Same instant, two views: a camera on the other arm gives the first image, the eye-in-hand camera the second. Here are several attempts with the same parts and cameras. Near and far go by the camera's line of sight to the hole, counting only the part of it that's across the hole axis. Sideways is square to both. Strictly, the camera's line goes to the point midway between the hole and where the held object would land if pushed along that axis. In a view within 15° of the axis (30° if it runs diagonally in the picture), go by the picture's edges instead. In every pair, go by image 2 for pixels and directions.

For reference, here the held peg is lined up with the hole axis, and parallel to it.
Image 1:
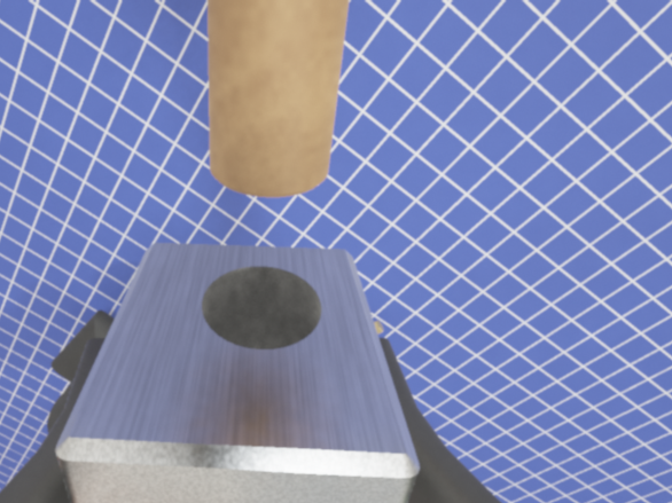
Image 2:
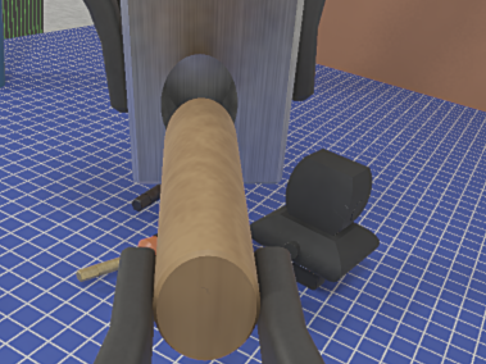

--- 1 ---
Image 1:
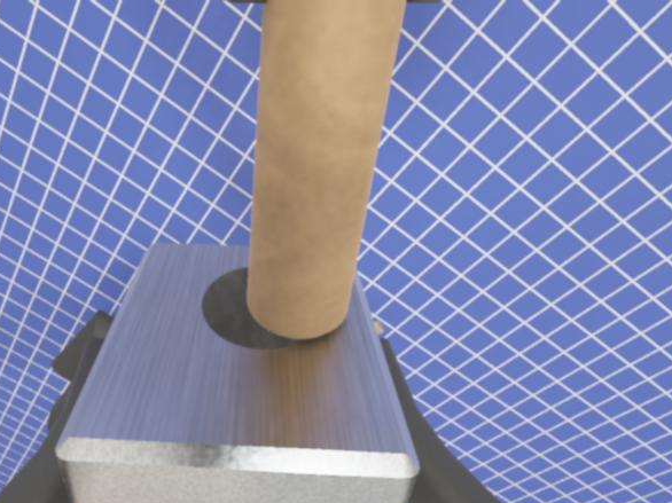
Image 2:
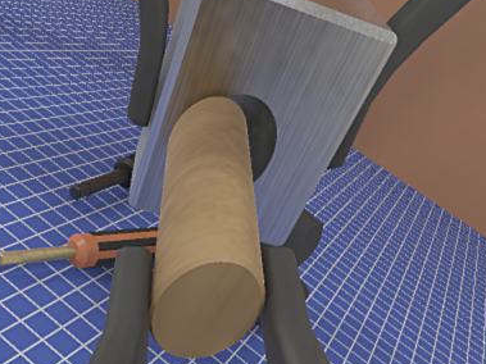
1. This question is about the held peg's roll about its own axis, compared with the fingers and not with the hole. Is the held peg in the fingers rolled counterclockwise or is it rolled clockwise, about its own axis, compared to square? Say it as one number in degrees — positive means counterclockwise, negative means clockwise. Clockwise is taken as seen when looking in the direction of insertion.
-24

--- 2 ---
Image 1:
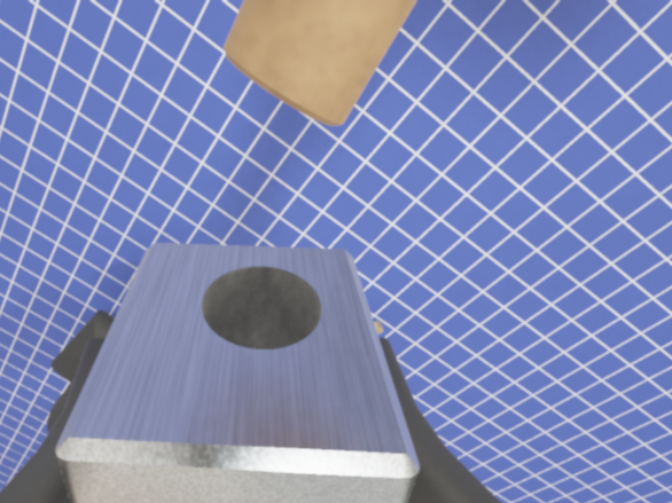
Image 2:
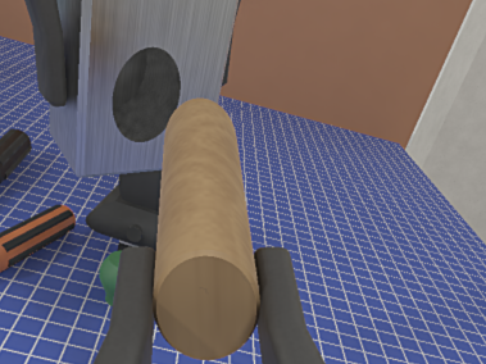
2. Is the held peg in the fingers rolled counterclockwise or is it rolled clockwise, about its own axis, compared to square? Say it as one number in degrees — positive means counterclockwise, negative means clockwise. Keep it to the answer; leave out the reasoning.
3

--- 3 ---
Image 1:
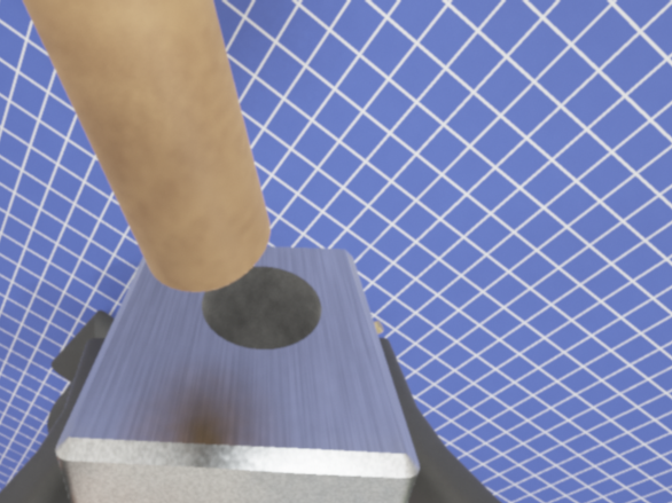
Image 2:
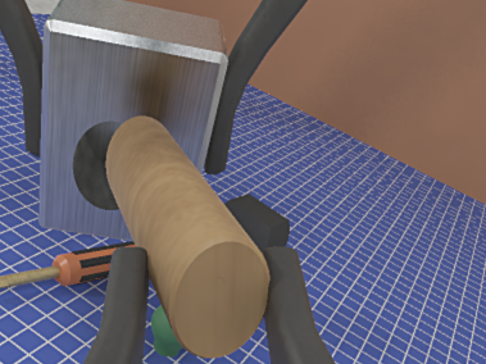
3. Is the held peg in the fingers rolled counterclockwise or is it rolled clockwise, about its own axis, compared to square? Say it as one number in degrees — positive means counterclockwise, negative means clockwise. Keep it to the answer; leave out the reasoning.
1
